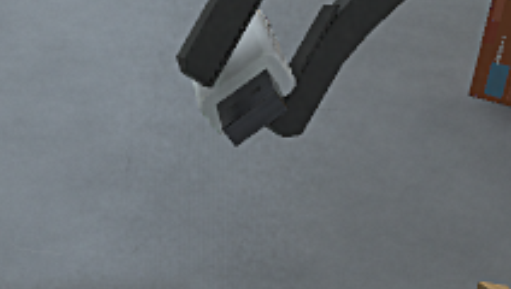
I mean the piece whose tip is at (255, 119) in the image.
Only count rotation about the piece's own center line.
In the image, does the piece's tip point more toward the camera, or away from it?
Toward

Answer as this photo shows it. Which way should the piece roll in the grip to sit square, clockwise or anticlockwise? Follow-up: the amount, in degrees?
Anticlockwise, 18.9°

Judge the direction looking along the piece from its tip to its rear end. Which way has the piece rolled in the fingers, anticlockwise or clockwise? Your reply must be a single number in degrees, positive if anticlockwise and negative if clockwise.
-18.9
